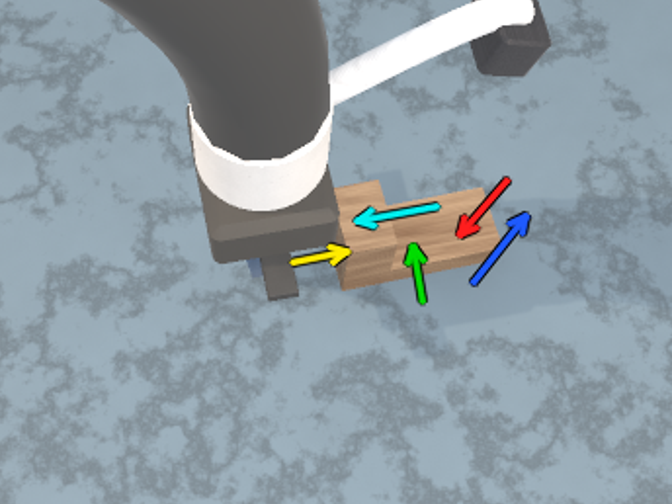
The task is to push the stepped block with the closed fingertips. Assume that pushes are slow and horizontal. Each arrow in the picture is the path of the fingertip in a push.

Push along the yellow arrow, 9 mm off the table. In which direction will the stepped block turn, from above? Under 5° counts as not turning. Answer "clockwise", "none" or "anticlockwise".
none
